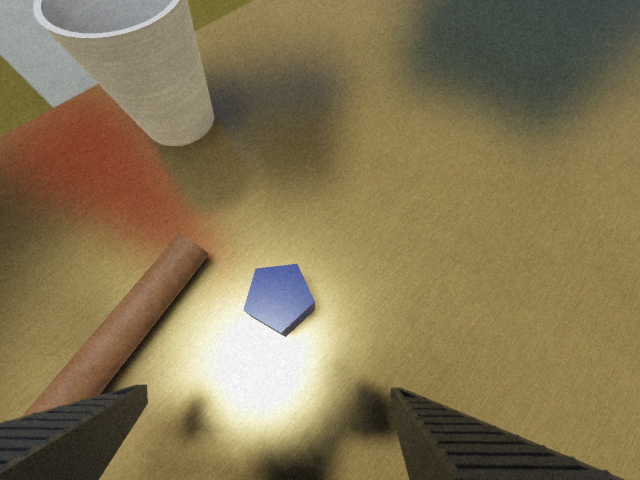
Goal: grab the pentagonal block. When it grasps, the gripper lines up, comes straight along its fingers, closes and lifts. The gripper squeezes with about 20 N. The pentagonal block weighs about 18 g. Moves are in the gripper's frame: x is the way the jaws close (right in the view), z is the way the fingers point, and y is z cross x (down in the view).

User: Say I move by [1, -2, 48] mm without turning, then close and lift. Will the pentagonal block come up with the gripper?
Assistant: No
